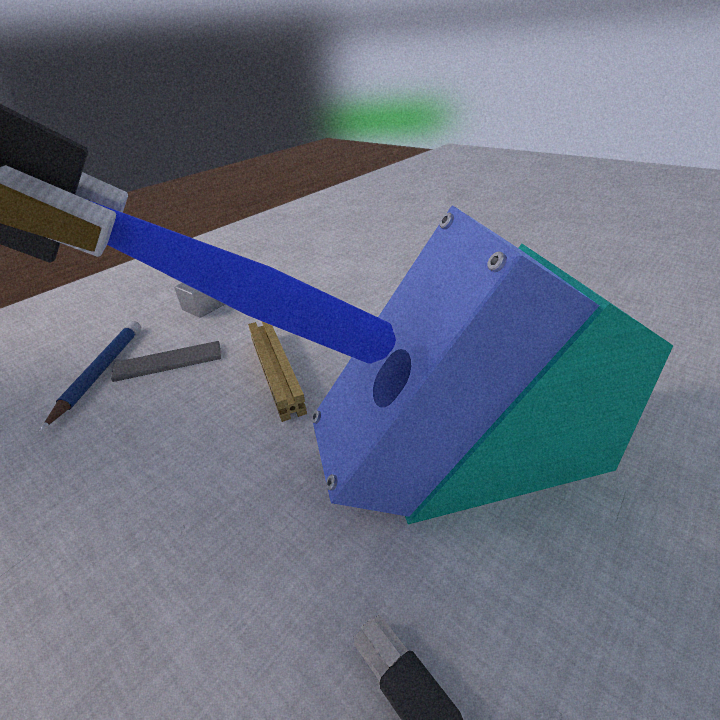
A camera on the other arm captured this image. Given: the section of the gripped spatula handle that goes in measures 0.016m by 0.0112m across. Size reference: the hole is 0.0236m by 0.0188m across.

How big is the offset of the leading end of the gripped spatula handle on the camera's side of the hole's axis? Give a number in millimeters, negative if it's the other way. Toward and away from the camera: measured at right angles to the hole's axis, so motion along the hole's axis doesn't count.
+7
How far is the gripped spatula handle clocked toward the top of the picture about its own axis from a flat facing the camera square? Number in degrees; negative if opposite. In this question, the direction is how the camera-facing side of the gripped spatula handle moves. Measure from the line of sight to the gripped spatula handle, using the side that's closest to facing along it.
-26.3
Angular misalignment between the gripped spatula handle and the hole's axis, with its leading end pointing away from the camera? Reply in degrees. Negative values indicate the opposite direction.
+1.5
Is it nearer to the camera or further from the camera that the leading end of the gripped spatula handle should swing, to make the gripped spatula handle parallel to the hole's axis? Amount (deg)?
nearer, 1.5 degrees
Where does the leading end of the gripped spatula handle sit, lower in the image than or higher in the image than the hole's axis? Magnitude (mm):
higher, 10 mm
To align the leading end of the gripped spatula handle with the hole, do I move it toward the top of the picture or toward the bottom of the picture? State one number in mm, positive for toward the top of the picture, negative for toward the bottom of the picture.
-10
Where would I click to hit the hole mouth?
[391, 378]
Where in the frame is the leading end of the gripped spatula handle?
[386, 346]
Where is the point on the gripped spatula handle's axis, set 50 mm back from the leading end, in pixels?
[251, 288]
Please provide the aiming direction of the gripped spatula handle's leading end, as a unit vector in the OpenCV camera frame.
[0.81, 0.32, 0.50]
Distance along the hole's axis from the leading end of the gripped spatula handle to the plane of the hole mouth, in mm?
11 mm
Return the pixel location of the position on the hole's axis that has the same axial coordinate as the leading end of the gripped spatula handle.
[367, 369]
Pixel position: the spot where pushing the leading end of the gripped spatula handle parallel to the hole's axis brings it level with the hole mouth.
[411, 356]
